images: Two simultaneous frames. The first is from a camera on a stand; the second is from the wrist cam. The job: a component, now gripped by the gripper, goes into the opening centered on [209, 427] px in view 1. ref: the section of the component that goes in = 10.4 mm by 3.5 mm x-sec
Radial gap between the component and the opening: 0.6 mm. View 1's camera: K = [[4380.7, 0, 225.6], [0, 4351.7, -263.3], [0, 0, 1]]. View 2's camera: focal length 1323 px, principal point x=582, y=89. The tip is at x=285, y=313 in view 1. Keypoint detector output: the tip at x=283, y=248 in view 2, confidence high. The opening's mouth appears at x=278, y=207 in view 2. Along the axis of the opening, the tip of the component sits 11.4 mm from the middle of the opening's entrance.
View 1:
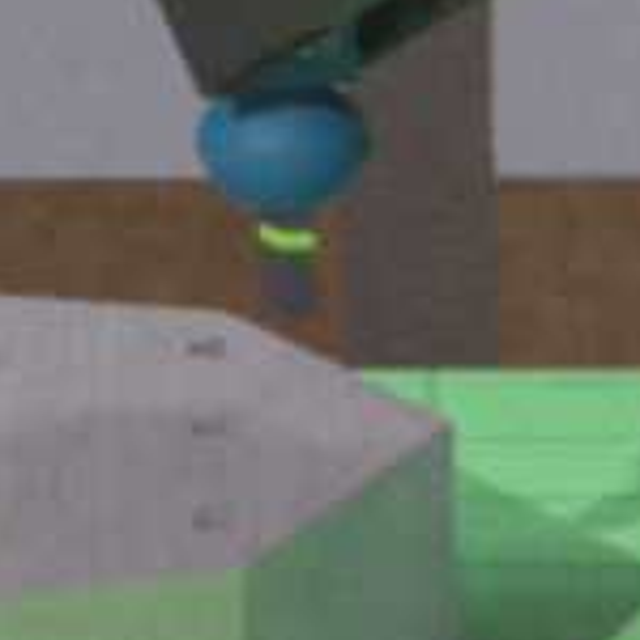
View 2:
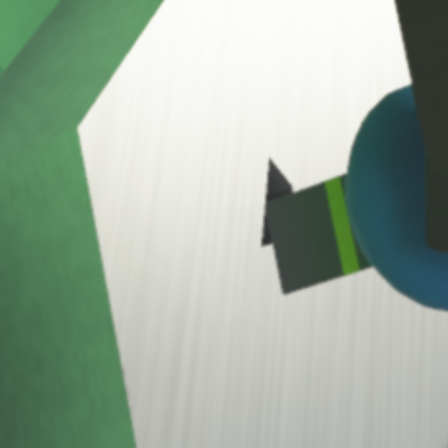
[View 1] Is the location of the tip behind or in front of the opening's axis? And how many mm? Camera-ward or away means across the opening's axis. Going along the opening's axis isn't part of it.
behind, 12.1 mm

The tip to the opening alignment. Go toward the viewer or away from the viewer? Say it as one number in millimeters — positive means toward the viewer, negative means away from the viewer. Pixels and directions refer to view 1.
12.1

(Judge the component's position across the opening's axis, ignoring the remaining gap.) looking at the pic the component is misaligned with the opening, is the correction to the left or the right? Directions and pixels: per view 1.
to the left

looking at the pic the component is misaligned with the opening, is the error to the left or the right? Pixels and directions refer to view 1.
to the right

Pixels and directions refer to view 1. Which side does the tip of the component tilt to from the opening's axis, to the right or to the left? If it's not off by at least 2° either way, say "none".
none

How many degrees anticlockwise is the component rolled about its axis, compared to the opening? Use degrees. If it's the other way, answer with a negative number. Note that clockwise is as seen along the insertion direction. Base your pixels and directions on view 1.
22
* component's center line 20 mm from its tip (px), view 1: x=283, y=155
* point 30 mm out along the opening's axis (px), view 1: x=206, y=185
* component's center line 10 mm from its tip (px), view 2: x=352, y=225
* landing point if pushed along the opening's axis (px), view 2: x=210, y=273
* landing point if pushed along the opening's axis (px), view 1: x=286, y=403
